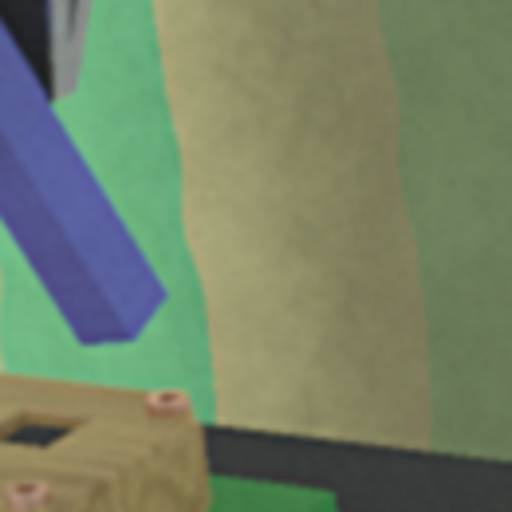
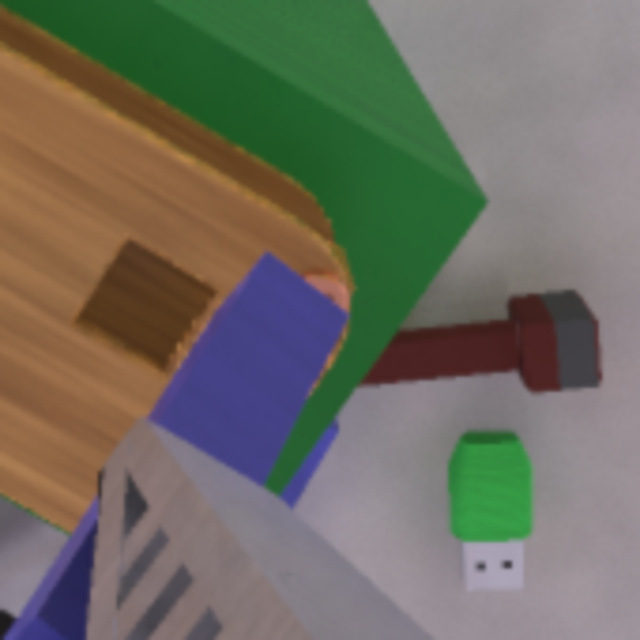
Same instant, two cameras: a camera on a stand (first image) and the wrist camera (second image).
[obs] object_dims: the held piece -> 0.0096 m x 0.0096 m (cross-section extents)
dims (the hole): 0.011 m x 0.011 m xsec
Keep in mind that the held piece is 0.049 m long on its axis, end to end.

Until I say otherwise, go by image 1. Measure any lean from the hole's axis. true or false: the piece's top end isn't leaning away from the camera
true
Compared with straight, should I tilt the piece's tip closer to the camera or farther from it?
Closer to the camera.
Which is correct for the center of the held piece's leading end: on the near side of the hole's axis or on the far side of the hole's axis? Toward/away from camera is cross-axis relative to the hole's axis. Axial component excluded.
Far side
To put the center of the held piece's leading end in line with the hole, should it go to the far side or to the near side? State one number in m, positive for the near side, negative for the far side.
0.0034
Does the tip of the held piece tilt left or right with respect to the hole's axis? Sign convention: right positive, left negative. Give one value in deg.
22
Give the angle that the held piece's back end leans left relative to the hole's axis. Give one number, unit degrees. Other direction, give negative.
22
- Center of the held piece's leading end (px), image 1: (125, 321)
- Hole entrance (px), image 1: (35, 427)
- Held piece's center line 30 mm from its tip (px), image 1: (14, 145)
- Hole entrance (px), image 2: (145, 307)
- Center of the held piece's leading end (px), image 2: (281, 312)
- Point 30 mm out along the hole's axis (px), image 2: (135, 448)
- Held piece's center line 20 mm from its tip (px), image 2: (207, 440)
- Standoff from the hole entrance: 0.0119 m
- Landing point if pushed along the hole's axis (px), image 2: (274, 266)
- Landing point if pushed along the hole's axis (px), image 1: (136, 404)
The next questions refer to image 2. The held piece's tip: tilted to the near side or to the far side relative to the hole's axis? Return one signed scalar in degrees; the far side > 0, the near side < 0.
-11
